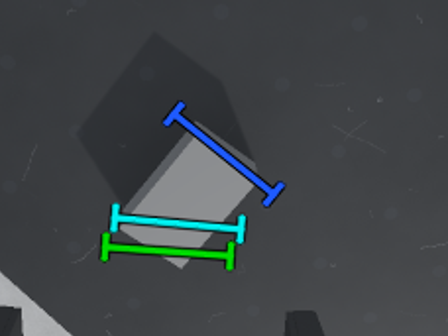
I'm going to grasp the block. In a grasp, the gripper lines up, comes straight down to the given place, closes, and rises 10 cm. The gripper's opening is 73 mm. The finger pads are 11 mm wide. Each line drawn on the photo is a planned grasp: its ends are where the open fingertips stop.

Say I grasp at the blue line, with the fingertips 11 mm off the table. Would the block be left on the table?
No.
